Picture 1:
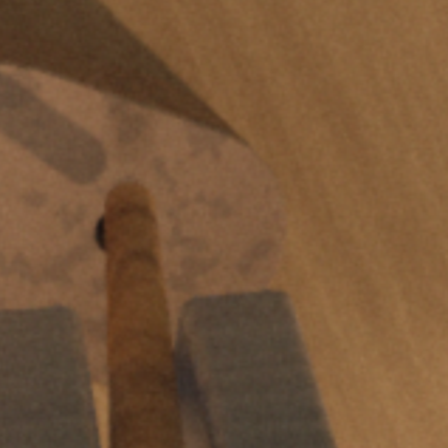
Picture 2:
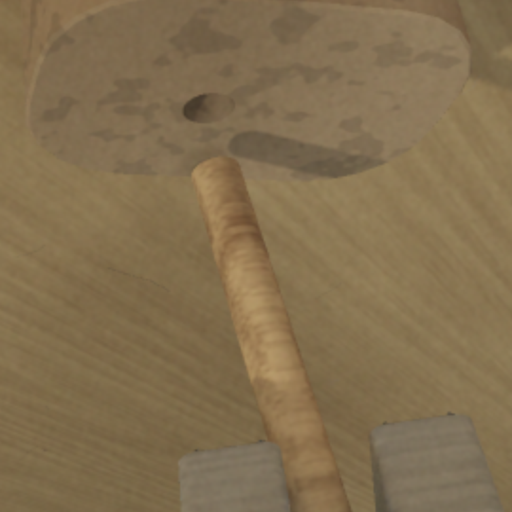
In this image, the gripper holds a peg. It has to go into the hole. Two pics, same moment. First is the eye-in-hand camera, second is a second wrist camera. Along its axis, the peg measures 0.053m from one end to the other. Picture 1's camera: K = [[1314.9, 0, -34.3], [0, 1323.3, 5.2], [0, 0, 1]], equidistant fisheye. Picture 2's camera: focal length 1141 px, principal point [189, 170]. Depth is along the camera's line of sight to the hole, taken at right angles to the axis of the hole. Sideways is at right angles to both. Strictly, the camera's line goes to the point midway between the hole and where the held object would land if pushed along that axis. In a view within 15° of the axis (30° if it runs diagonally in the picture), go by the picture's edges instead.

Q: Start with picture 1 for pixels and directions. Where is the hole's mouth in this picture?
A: [119, 231]
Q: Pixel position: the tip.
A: [129, 206]
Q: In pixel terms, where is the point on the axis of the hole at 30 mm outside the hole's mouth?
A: [180, 353]
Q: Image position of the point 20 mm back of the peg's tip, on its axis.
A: [136, 299]
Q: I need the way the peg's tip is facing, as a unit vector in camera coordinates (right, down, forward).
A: [0.09, -0.21, 0.97]
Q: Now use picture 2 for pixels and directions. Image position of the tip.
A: [215, 172]
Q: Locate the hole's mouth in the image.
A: [208, 108]
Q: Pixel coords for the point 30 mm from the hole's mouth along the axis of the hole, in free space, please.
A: [255, 430]
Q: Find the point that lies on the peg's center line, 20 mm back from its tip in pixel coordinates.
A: [275, 366]
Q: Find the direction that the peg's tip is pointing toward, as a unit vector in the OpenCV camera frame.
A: [-0.23, -0.78, 0.58]
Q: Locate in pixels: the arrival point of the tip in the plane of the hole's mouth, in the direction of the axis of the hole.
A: [209, 131]
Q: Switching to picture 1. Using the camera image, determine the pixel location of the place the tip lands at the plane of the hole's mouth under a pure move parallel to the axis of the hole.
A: [122, 192]
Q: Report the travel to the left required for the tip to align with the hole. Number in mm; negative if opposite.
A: 1.9
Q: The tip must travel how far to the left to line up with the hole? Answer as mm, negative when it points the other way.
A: 1.9
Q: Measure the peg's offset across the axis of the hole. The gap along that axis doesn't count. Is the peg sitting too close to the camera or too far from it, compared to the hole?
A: Too close
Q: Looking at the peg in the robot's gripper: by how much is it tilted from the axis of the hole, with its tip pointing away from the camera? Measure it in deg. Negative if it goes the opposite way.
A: -1
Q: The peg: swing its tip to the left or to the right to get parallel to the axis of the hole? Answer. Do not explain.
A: left
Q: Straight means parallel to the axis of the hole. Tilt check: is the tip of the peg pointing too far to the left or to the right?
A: right
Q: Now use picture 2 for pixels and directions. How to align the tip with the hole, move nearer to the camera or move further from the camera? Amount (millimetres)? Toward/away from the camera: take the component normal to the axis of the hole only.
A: 3.8 mm nearer
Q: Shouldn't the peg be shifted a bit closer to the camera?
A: Yes
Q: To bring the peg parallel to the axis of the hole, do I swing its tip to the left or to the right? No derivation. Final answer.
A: right
